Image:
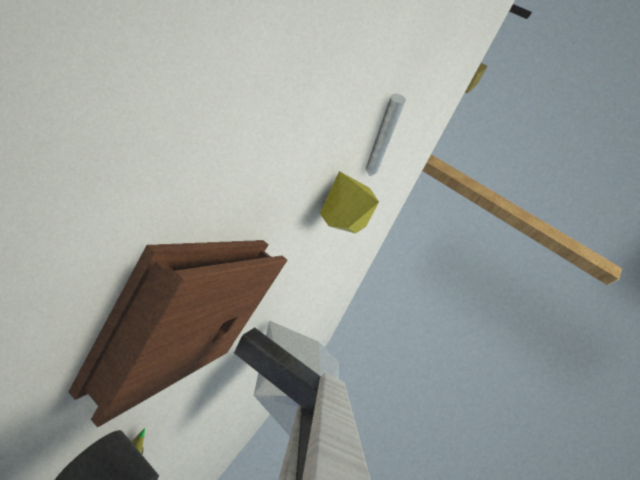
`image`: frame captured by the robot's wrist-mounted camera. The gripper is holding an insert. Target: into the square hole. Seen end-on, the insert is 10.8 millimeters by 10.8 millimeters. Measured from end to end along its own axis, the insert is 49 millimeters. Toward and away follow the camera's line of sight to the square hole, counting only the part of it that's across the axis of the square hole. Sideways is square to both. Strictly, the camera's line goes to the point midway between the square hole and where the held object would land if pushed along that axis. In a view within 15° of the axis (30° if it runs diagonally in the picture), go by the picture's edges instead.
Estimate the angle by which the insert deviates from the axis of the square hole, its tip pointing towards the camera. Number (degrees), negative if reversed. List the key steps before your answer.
If it were straight, the insert would be seen about 76° from end-on
It's seen about 73° from end-on
Its tail end leans 76 - 73 = 3° closer to the camera, so its tip points farther from the camera
=> -3
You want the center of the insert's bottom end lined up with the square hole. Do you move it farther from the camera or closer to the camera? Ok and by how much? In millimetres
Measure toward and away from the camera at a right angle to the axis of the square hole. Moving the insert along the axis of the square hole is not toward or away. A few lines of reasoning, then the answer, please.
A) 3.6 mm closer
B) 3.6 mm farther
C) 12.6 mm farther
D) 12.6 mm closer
Tip at (244, 340), square hole at (225, 329)
Gap along the axis ≈ 11.1 mm
Pushed straight in, it lands at (227, 323)
Its miss has a component of 2.4 px closer to the camera
Scale that way ≈ 0.67 px/mm
Offset = 2.4 / 0.67 = 3.6 mm
=> B
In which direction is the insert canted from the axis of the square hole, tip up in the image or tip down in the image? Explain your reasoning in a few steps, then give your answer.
Tip at (244, 340)
30 mm back along its center line: (298, 381)
If it were straight, that would be at (295, 387)
The difference has a component of 6.4 px up in the image
At about 2.55 px/mm, that's 6.4 / 2.55 = 2.5 mm
Its tail end leans asin(2.5 / 30) = 5° that way, so its tip points down in the image
=> Down
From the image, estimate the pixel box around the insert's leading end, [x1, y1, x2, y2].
[232, 326, 256, 354]
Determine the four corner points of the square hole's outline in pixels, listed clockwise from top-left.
(223, 323), (238, 316), (226, 334), (211, 342)
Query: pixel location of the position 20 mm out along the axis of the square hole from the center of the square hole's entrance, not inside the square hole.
(256, 358)
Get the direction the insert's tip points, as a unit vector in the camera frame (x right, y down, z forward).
[-0.82, -0.50, 0.28]
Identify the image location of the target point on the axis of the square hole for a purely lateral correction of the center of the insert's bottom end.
(242, 345)
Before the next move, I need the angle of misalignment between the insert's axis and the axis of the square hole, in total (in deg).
6 deg
